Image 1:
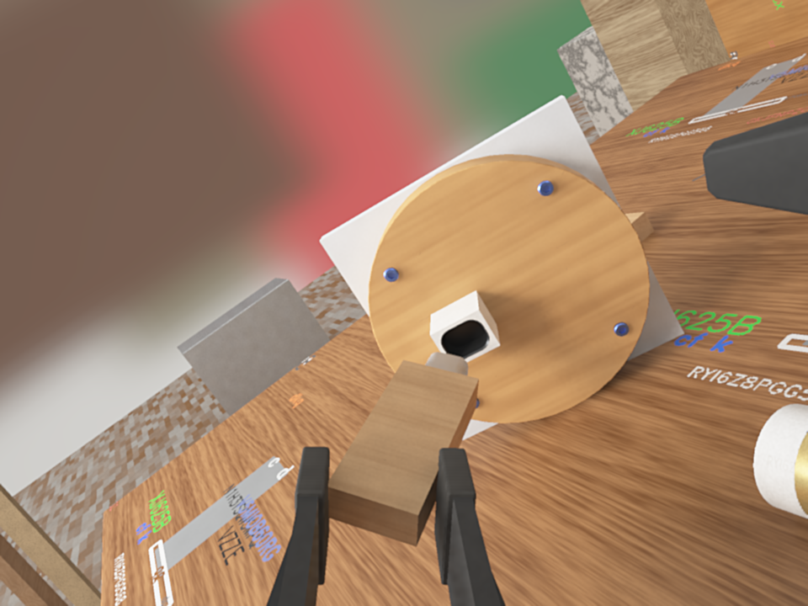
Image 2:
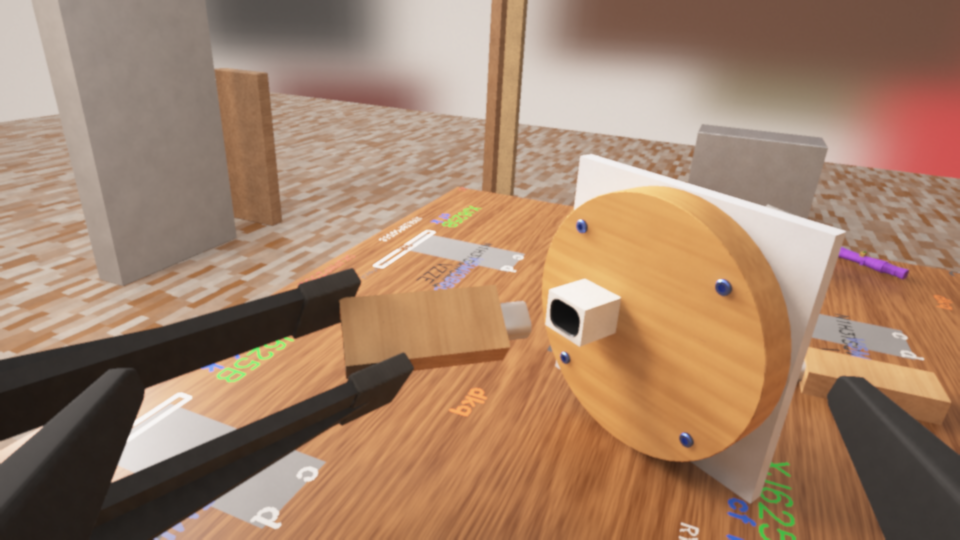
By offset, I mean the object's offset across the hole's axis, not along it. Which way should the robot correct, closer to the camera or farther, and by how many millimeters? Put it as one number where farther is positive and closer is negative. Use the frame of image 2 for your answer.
-5 mm
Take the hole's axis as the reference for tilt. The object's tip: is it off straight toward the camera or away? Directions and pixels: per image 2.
Toward, by 17°.
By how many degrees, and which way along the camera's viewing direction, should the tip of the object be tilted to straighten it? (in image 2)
17° away from the camera
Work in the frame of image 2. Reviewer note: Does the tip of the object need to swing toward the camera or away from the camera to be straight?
The tip needs to swing 17° away from the camera.
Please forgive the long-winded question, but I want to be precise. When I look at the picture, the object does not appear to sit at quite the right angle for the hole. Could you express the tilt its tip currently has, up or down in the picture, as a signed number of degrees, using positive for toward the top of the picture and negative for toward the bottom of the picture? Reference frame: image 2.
-12°
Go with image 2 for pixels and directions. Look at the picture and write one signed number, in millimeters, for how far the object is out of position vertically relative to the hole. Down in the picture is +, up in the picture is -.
-4 mm
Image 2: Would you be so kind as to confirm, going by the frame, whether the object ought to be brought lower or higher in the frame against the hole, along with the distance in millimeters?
Lower, 4 mm
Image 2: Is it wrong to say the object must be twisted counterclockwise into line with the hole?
No
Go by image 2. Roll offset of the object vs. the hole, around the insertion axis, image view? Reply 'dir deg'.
cw 35
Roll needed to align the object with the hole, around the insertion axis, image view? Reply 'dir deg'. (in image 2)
ccw 35
